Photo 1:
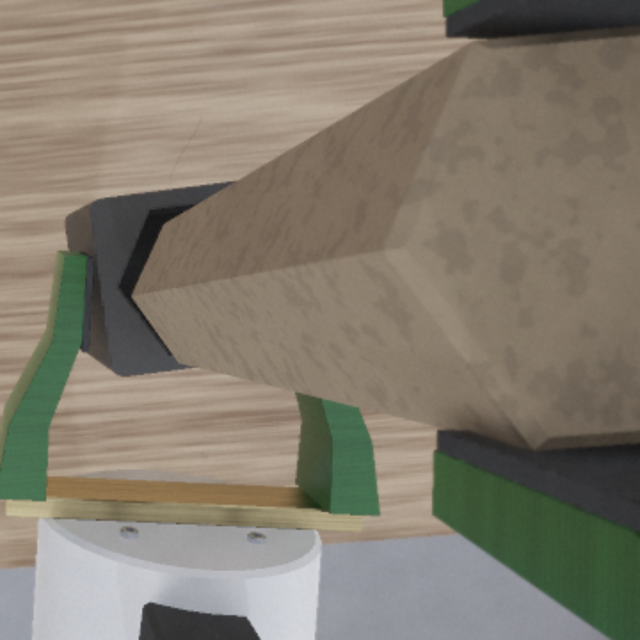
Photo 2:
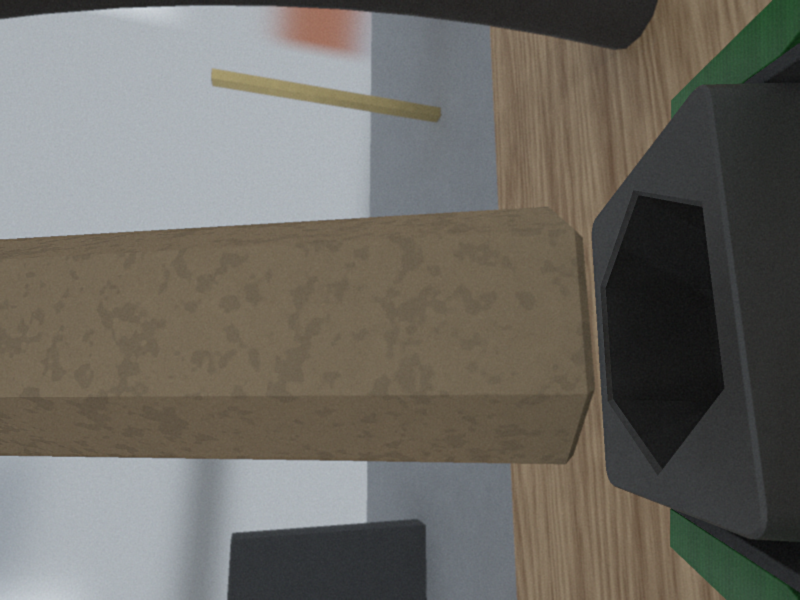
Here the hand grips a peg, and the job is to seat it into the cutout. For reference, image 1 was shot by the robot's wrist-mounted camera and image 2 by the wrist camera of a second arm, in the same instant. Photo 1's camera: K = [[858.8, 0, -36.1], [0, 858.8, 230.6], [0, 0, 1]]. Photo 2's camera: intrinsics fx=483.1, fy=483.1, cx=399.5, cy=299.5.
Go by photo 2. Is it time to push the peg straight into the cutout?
Not yet. Swing the peg's rear end 2.7° toward the top of the picture and 3.3° toward the viewer, pivoting on its tip. Roll it 2.7° anticlockwise, as seen from its rear end. Move the peg 3.4 mm away from the viewer. Then guide it straight in.
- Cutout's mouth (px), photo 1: x=201, y=275
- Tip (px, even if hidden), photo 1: x=210, y=289
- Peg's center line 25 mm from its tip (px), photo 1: x=237, y=285
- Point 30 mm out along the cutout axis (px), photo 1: x=237, y=277
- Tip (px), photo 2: x=564, y=328
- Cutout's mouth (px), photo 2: x=644, y=322
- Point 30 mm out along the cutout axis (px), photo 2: x=454, y=319
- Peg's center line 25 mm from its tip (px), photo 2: x=403, y=332
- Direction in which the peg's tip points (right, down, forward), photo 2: [0.99, -0.03, -0.14]
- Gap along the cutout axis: 13.2 mm
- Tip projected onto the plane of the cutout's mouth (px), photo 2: x=654, y=330
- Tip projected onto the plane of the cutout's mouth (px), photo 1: x=196, y=288

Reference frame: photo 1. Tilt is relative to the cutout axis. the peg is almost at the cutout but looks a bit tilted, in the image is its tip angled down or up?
its tip is angled down.

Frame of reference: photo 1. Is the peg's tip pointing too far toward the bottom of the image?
Yes
